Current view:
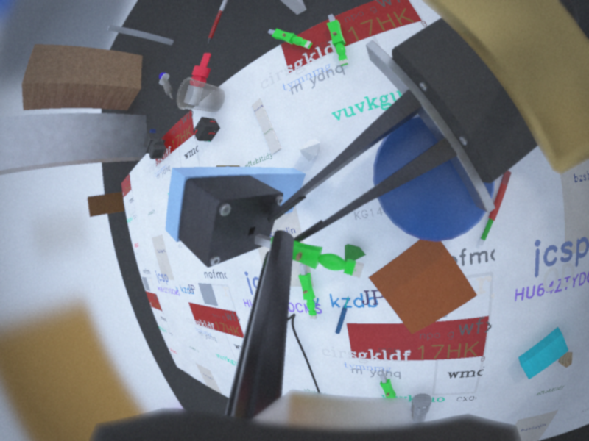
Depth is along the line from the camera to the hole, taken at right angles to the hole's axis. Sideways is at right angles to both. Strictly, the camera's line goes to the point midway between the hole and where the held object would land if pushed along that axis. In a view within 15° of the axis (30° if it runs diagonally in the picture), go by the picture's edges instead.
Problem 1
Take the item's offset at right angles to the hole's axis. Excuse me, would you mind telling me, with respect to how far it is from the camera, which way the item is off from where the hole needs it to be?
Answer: Too far from the camera
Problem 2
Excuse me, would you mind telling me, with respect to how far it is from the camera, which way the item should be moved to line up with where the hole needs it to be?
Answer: Nearer the camera
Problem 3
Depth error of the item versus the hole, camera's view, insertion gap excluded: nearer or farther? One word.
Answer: farther
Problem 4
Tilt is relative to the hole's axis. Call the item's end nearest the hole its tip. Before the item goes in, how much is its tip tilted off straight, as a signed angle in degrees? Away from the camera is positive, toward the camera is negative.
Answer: -4°
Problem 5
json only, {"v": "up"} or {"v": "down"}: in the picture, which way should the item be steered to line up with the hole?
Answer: {"v": "up"}
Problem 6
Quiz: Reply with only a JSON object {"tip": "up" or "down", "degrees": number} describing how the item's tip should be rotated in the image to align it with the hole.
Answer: {"tip": "up", "degrees": 15}
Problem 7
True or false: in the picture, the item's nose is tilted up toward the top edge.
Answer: False
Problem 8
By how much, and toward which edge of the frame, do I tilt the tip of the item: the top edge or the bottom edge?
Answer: 15° toward the top edge
